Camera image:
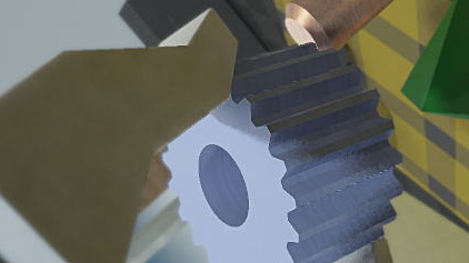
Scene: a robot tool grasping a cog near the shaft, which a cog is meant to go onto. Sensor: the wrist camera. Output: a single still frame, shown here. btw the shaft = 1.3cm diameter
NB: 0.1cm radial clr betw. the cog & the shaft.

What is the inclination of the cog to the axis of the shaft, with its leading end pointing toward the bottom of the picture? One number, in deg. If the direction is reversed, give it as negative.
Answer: 19

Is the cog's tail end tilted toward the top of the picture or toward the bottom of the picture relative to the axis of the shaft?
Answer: up

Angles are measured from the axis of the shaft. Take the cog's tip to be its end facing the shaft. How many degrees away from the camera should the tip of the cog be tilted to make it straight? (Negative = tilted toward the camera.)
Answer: -24°

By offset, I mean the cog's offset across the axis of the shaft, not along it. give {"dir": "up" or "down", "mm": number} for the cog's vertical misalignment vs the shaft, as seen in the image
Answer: {"dir": "down", "mm": 18.4}

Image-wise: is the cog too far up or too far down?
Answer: Too far down
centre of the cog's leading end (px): (324, 147)
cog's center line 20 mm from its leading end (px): (238, 179)
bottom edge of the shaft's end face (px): (317, 54)
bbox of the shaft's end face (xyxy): [285, 18, 318, 55]
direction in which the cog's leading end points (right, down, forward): [0.78, -0.29, 0.55]
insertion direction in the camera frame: [0.73, -0.66, 0.19]
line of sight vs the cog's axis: 53°
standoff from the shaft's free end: 11.2 mm
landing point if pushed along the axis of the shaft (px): (365, 108)
